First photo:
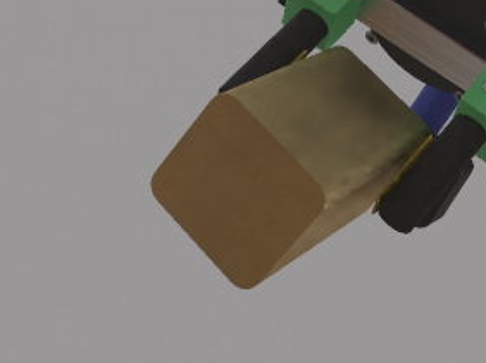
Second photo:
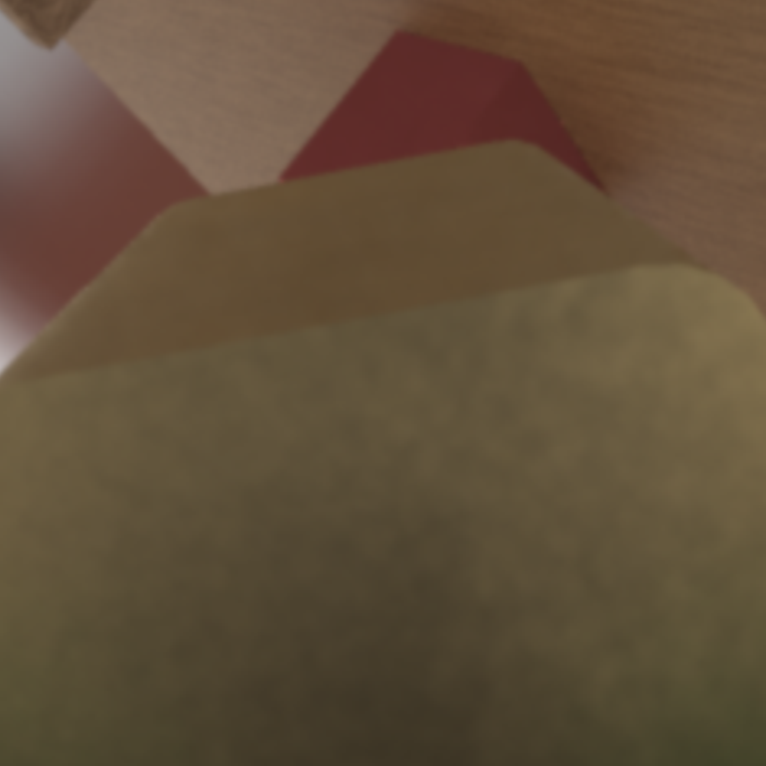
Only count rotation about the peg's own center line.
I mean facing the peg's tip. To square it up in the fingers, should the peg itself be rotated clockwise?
No
